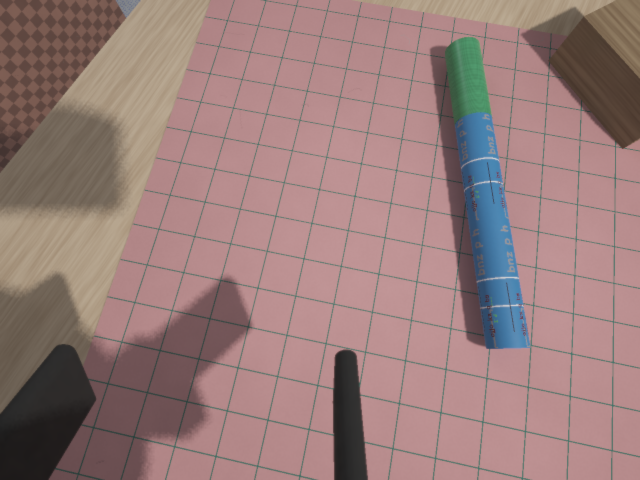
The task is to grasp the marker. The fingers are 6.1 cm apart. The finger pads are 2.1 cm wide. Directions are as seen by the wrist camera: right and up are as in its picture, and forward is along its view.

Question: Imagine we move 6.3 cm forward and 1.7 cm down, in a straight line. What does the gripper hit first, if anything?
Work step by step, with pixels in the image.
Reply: Path of the gripper's tip: [210, 375] to [254, 362]
Height above the table: 6.4 cm to -0.1 cm
After 5.8 cm, a finger hits the table at [171, 379].
Answer: The table
